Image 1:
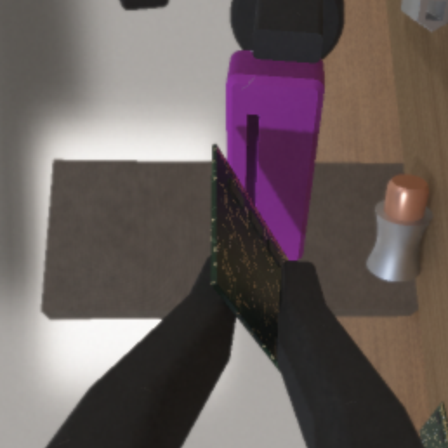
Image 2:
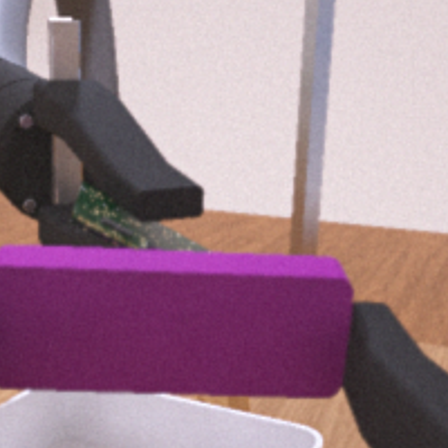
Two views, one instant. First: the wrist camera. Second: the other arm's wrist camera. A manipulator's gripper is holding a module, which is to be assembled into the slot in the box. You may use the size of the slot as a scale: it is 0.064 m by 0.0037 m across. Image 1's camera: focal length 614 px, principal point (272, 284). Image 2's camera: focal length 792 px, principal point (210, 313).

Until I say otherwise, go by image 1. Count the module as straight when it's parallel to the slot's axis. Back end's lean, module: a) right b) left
a

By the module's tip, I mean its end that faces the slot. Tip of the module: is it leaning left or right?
Left.

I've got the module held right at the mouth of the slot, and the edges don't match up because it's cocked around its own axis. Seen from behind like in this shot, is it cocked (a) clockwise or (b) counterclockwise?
b

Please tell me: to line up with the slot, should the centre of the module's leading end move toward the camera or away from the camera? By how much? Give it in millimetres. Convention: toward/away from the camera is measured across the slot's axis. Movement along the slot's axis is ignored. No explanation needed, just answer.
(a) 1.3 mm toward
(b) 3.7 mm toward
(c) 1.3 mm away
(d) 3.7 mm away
c

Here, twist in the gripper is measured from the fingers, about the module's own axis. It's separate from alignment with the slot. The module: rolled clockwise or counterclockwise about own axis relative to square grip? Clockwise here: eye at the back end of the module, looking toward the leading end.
Counterclockwise

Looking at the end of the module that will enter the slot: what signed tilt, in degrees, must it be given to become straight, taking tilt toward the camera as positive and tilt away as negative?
5°

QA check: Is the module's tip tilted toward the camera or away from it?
The tip is tilted 5° away from the camera.

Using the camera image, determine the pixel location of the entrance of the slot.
(250, 191)

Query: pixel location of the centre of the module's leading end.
(257, 212)

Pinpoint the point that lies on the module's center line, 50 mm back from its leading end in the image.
(265, 322)

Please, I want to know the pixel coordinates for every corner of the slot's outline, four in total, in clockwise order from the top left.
(247, 114), (259, 115), (253, 252), (244, 252)

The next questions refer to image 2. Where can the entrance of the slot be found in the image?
(185, 283)

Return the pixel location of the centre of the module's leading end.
(180, 276)

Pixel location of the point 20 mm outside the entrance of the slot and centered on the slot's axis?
(185, 256)

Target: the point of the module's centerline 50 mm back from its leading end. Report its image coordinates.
(168, 236)

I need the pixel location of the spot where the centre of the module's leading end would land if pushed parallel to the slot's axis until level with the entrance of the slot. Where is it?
(180, 294)

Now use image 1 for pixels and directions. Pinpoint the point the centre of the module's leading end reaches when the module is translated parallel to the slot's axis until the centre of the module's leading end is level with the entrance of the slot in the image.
(259, 189)
